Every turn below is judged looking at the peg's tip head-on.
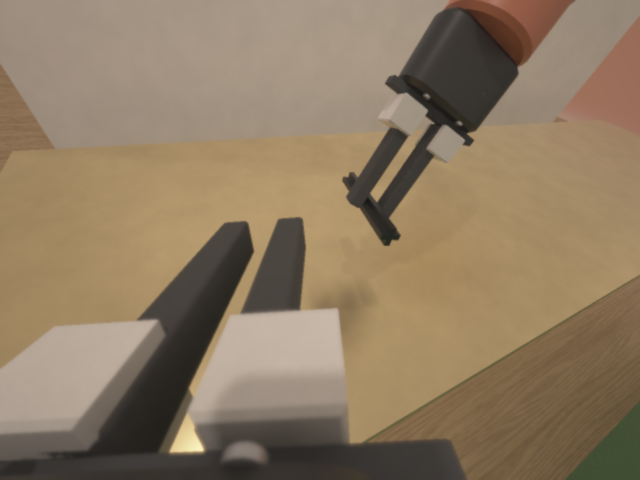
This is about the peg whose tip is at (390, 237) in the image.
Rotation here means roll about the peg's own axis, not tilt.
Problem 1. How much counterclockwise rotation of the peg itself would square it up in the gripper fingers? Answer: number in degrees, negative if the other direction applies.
-21
